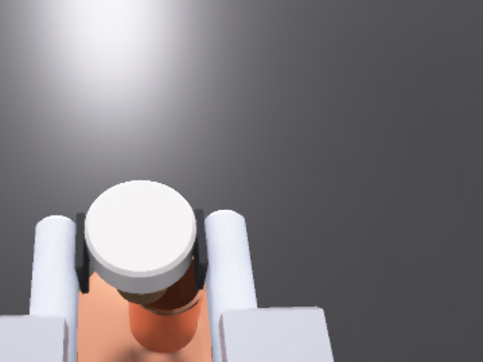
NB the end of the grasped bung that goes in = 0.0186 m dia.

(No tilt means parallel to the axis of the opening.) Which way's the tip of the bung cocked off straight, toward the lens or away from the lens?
Away
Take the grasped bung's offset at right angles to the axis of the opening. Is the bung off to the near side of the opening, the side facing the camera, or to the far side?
near
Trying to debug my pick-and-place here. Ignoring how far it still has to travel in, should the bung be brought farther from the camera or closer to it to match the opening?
Farther
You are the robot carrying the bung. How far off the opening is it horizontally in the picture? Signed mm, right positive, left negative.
-6.9 mm
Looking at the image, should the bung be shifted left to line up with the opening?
No
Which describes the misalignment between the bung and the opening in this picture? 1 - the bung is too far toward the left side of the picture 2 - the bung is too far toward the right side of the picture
1
